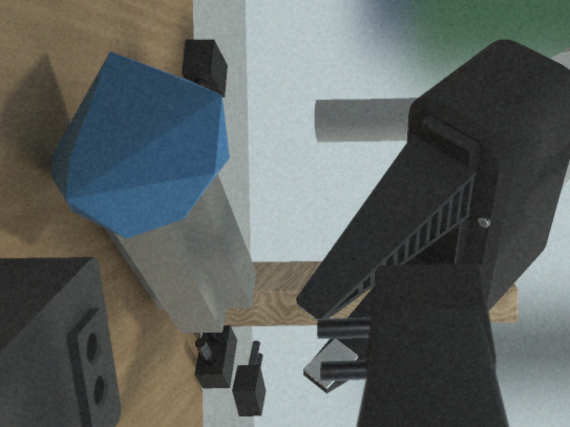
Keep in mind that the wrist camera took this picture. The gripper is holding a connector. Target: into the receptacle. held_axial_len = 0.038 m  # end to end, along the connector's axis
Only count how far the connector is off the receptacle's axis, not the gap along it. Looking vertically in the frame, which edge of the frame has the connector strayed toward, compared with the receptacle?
The top edge
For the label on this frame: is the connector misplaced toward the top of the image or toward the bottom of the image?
Top
